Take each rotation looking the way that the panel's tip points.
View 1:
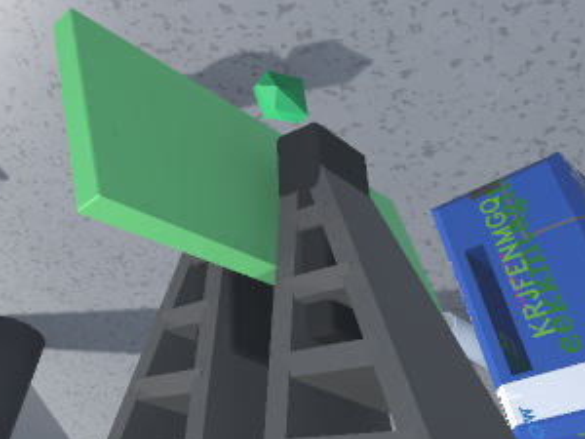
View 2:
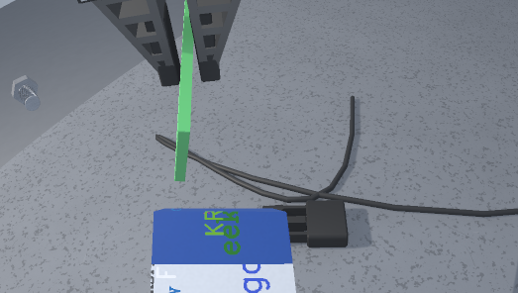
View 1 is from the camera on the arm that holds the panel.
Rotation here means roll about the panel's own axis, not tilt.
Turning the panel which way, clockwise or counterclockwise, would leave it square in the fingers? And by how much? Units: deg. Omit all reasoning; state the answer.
Clockwise, 12.2°

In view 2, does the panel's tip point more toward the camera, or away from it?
Toward

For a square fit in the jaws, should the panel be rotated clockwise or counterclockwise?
Clockwise
